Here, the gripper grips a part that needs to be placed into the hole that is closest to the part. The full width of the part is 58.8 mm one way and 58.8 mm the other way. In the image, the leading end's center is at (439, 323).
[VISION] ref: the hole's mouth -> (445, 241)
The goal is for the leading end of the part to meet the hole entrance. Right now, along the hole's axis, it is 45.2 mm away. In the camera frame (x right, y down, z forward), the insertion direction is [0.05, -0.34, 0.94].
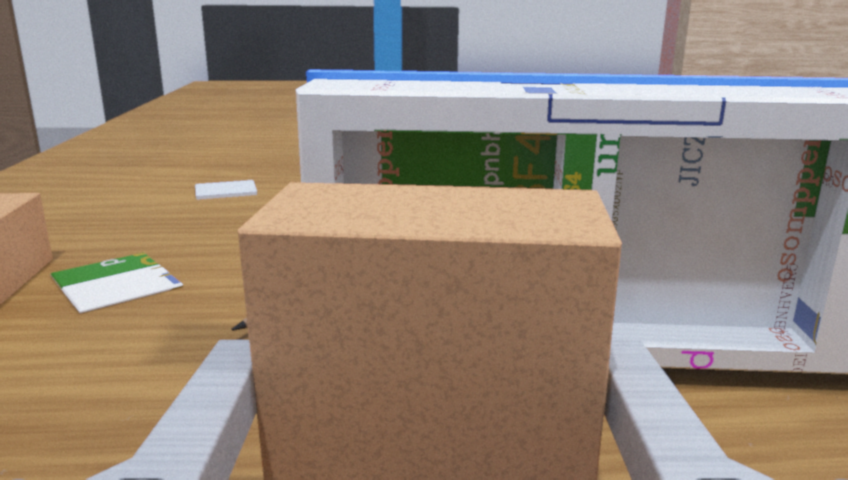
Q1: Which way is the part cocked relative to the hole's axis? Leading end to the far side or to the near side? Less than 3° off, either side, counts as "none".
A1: none
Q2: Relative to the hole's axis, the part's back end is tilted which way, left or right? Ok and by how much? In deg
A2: 3° left
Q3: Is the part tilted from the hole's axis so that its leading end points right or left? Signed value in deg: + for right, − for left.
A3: 3
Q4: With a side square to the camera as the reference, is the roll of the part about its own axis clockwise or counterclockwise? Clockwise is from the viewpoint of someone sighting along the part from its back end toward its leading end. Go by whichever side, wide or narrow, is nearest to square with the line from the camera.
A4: Counterclockwise
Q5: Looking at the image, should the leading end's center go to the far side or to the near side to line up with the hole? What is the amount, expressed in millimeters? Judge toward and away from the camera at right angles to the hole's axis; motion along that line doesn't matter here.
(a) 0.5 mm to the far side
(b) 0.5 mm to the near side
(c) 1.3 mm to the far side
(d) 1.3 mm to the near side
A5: d
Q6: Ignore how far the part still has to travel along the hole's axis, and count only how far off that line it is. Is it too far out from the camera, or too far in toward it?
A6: Too far out from the camera, 1.3 mm.
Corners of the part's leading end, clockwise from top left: (291, 181), (596, 190), (573, 450), (309, 433)
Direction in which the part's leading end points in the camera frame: [0.10, -0.34, 0.93]
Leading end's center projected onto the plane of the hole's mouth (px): (446, 246)
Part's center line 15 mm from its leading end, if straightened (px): (436, 360)
